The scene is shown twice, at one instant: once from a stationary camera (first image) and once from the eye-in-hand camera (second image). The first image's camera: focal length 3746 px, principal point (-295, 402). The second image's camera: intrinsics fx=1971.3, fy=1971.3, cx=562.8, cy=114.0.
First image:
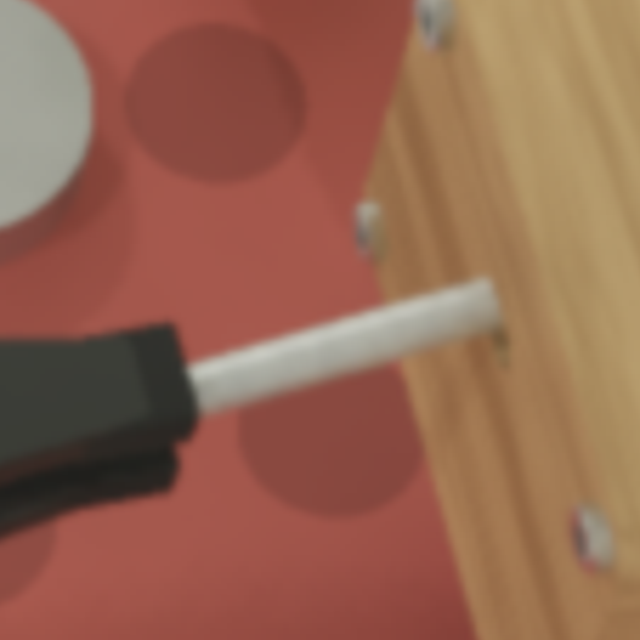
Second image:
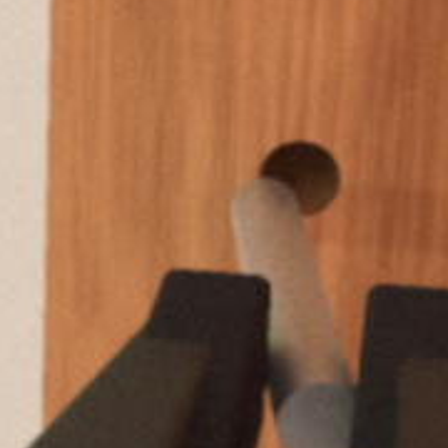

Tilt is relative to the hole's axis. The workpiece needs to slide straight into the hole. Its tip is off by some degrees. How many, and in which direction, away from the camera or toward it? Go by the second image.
5 degrees, away from the camera.
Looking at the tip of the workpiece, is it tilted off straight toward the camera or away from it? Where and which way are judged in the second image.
Away
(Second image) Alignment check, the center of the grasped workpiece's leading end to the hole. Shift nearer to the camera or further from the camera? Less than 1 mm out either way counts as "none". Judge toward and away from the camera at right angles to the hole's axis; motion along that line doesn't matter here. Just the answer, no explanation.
nearer
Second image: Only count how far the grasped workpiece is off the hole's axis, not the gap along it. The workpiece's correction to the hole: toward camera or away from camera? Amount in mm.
Toward camera, 2 mm.
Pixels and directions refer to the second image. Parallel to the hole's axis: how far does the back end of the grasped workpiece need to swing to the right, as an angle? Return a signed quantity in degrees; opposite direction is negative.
-6
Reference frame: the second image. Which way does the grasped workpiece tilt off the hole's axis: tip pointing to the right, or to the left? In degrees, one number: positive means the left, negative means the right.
6
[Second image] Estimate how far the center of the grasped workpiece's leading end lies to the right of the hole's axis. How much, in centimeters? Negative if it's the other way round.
-0.3
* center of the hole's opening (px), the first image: (499, 337)
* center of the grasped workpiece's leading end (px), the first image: (492, 303)
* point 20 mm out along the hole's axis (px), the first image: (290, 374)
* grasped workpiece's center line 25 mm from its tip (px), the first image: (234, 380)
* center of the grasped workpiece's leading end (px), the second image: (264, 209)
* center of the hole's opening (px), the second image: (299, 179)
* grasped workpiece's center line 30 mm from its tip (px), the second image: (303, 358)
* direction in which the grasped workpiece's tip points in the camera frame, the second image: [-0.22, -0.26, 0.94]
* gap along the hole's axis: 0.0 cm
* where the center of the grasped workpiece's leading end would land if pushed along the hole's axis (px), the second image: (264, 207)
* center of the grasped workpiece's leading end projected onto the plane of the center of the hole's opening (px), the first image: (497, 302)
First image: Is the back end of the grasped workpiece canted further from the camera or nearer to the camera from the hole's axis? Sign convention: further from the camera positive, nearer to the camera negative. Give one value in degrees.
4
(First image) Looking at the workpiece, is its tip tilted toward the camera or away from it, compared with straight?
toward
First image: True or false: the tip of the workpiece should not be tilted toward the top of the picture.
True
